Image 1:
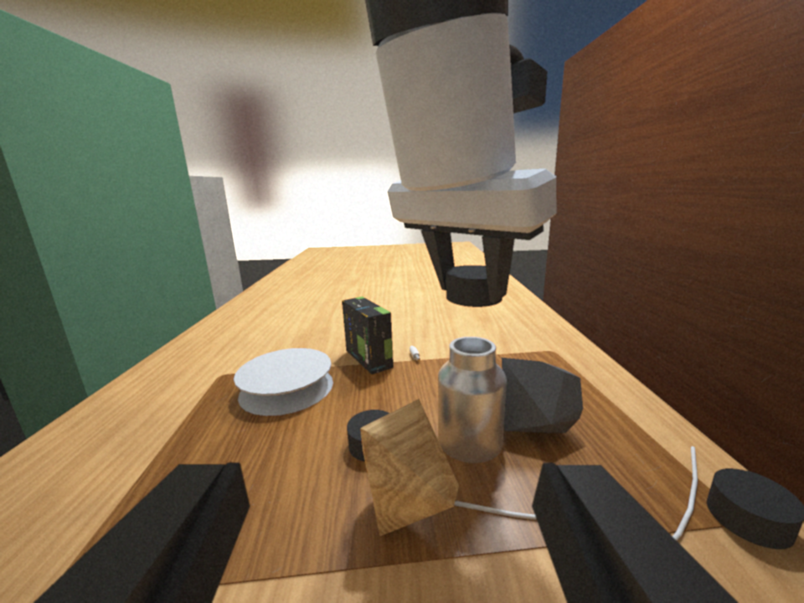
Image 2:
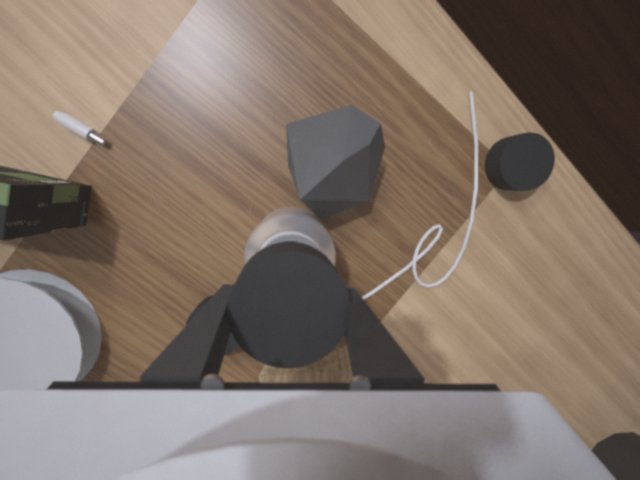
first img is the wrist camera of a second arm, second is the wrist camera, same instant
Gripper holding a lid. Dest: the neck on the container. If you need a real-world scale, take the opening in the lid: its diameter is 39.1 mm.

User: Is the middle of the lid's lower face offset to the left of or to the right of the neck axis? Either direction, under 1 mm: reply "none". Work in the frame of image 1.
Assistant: none
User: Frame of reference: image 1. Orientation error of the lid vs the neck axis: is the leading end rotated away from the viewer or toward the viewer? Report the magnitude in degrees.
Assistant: away, 1 degree
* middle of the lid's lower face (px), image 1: [473, 298]
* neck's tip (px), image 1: [472, 345]
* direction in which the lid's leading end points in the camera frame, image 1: [0.02, 0.95, 0.32]
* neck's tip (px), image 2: [290, 269]
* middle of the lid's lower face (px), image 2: [289, 292]
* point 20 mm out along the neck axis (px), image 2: [290, 279]
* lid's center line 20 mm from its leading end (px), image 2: [289, 310]
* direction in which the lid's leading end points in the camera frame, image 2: [-0.10, -0.16, 0.98]
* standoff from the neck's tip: 39.9 mm
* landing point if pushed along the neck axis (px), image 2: [290, 269]
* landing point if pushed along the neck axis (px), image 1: [472, 345]
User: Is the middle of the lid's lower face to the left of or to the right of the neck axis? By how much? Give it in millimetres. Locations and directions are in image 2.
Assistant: left, 0.1 mm
